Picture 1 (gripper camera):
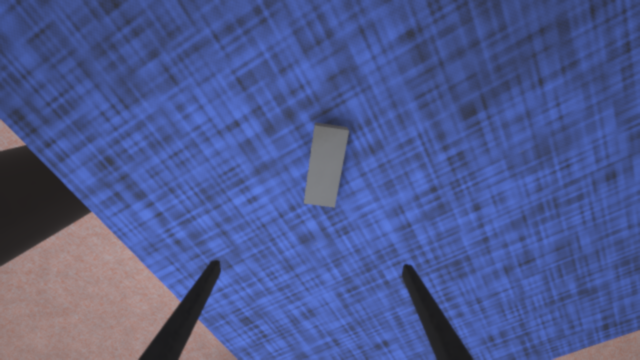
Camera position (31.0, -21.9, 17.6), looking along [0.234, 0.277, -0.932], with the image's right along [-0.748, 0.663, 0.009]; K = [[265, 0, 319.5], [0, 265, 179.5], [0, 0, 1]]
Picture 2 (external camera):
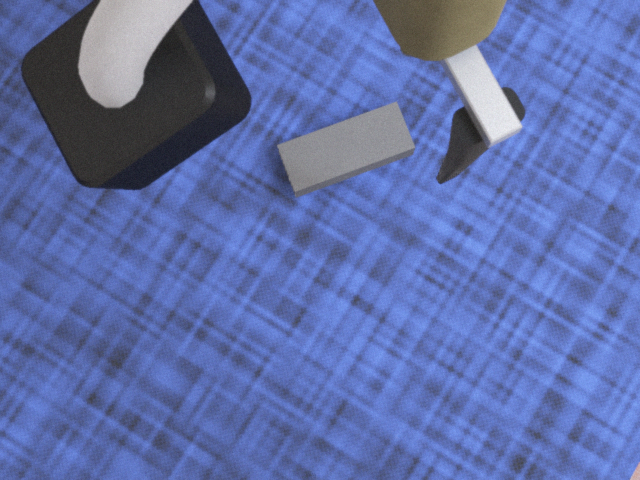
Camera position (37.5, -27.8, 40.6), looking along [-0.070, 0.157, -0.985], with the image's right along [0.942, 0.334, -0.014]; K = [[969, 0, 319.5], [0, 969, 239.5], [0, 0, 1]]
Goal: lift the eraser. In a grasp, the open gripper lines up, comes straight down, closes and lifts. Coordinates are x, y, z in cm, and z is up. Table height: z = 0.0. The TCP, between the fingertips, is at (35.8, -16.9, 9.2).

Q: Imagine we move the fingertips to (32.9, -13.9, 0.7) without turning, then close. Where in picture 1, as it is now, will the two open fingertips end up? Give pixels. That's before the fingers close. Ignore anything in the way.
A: (324, 187) and (425, 190)

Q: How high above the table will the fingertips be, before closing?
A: 0.7 cm

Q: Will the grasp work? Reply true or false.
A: false

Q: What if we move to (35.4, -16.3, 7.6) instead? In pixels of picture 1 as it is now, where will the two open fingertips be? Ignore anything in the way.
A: (247, 245) and (406, 249)

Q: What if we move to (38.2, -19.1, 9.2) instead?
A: (135, 264) and (320, 268)

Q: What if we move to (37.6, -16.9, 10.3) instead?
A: (178, 312) and (371, 315)

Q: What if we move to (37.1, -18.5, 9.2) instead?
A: (164, 259) and (349, 262)
